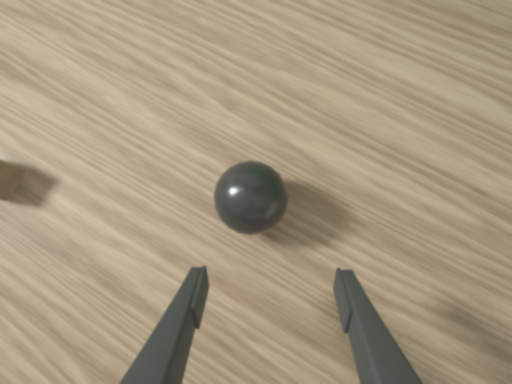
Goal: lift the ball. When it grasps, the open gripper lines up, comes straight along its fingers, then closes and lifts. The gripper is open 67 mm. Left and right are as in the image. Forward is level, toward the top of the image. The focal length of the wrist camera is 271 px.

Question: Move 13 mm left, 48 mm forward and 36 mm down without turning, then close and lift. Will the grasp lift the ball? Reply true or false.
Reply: true

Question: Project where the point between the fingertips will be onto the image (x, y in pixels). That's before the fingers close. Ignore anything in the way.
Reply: (250, 202)
